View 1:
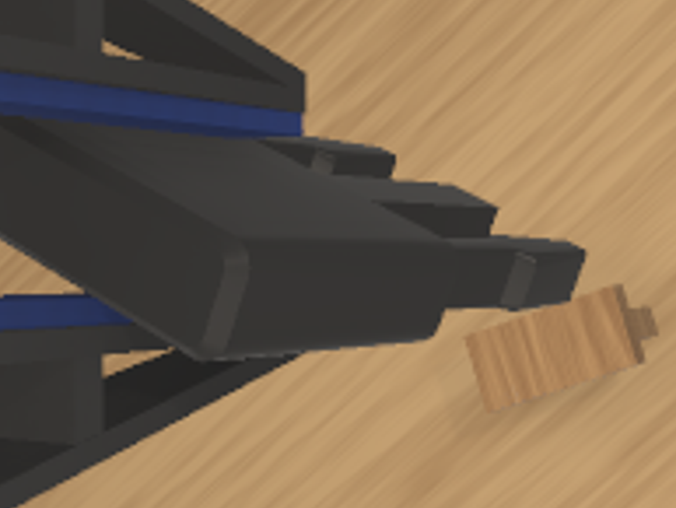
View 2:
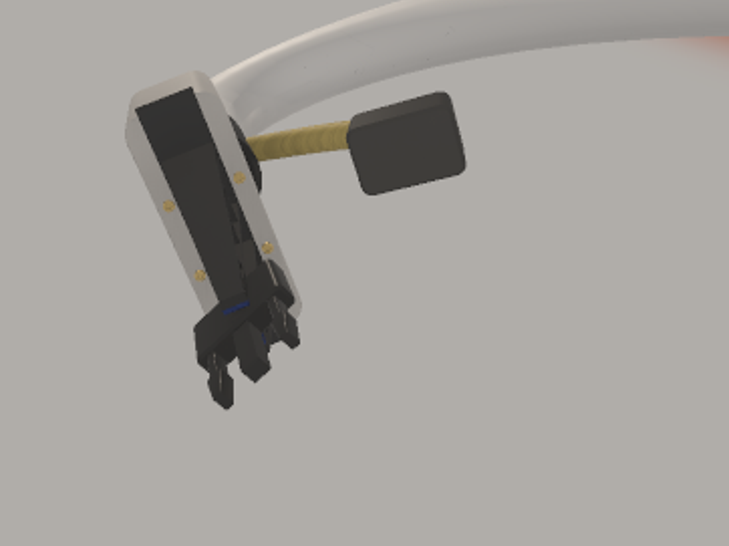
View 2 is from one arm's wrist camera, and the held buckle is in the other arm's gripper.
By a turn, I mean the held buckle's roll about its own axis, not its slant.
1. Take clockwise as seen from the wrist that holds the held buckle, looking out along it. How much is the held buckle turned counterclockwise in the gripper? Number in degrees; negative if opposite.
-23
